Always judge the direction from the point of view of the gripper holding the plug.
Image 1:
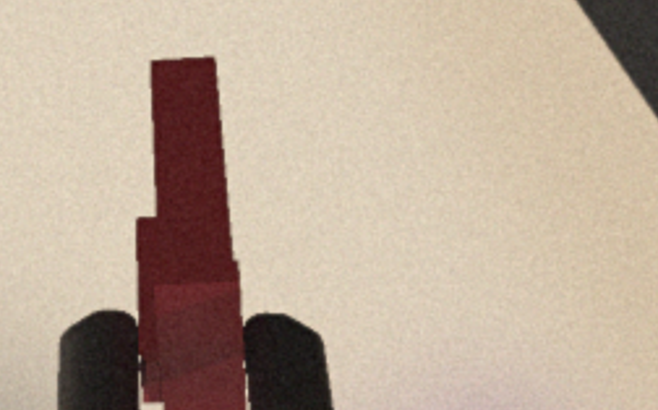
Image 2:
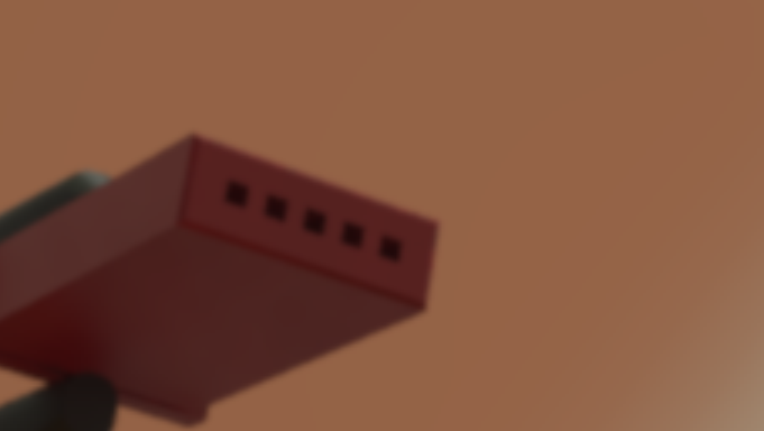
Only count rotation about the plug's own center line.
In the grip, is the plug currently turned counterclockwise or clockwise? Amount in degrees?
Counterclockwise, 5°
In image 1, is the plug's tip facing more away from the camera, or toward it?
Away
